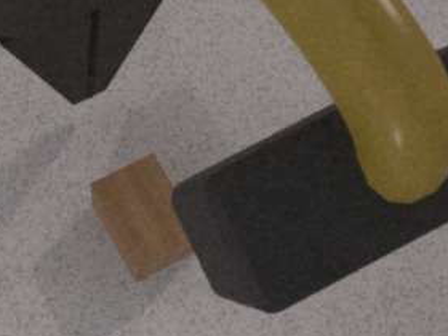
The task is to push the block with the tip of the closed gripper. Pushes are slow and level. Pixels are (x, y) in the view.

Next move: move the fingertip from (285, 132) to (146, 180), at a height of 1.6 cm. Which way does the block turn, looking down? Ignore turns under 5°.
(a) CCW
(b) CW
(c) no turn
a
